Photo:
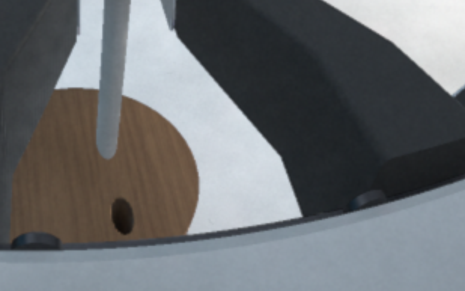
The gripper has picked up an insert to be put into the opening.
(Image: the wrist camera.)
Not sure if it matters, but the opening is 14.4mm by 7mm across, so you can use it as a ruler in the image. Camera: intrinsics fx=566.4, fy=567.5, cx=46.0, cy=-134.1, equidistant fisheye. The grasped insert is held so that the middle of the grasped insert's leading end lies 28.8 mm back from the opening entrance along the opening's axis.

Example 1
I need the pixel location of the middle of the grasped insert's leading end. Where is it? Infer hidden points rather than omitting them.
[106, 142]

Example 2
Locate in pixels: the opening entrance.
[122, 215]

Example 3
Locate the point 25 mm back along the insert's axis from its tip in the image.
[110, 87]

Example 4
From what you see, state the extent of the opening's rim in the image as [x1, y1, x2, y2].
[111, 197, 133, 234]

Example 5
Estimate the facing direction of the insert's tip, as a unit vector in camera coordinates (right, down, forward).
[0.02, 0.90, 0.44]

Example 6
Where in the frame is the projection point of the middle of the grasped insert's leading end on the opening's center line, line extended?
[130, 169]

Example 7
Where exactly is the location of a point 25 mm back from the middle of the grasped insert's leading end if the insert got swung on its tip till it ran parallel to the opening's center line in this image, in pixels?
[111, 88]

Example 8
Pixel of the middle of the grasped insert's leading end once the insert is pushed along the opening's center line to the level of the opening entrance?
[100, 191]

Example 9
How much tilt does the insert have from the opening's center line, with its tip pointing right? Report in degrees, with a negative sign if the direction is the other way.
1

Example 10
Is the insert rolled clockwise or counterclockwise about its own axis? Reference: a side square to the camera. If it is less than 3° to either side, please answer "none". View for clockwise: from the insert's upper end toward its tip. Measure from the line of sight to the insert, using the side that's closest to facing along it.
Counterclockwise

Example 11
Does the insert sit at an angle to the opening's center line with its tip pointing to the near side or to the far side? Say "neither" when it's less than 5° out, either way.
neither

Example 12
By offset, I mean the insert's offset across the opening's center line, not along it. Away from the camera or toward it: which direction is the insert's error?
Away from the camera.

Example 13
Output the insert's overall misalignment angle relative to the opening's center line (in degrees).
1°
